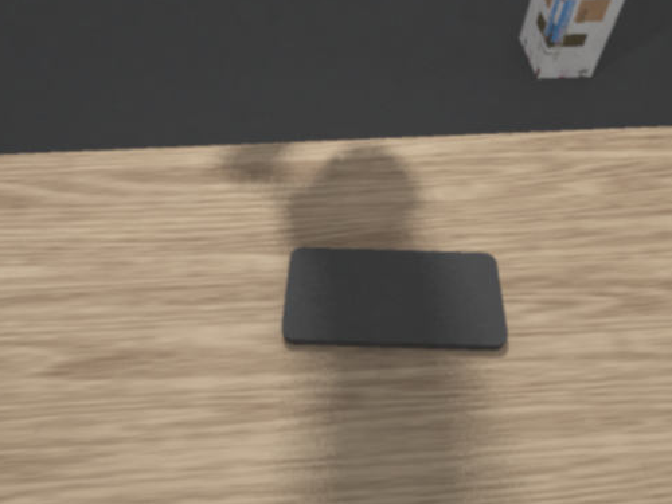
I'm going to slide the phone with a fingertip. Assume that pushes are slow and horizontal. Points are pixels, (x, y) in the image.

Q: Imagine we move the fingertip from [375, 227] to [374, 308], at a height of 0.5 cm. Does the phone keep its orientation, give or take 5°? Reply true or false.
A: false
